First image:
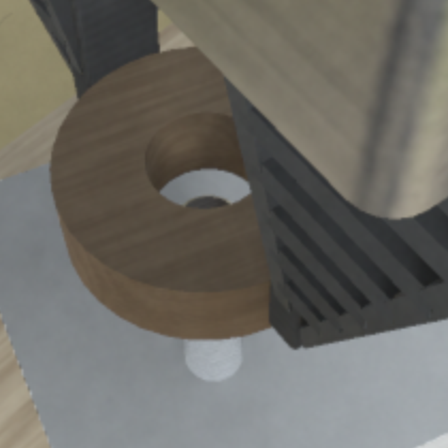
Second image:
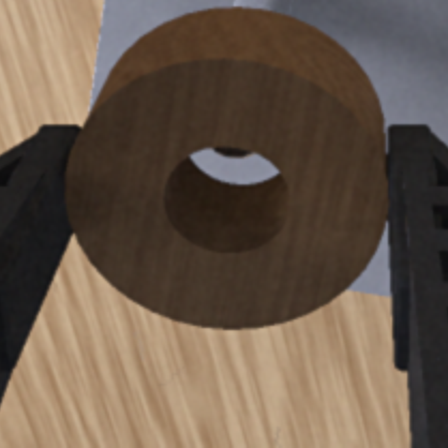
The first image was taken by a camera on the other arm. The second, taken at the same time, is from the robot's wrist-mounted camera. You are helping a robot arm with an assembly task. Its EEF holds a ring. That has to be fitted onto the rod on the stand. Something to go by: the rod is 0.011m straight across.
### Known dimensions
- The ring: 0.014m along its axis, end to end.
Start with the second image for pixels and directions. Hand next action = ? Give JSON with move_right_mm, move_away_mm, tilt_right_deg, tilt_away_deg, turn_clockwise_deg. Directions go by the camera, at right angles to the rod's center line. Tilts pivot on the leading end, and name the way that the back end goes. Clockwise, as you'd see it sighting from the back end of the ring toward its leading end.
{"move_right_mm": -1.0, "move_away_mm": -0.4, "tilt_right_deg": 0, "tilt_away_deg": 0, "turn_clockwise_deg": 0}

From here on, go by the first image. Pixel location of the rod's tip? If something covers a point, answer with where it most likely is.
[208, 221]

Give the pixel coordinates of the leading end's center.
[207, 214]

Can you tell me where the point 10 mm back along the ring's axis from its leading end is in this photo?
[206, 174]

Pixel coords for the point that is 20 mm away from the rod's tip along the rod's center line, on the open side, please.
[204, 136]

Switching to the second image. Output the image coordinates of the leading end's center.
[240, 136]

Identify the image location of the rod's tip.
[234, 131]

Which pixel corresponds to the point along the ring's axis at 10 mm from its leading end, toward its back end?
[230, 182]

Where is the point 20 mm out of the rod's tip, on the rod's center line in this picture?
[211, 232]

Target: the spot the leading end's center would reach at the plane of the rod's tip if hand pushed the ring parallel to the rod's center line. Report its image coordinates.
[240, 135]

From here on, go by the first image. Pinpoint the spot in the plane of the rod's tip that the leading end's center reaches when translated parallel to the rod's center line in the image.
[207, 215]
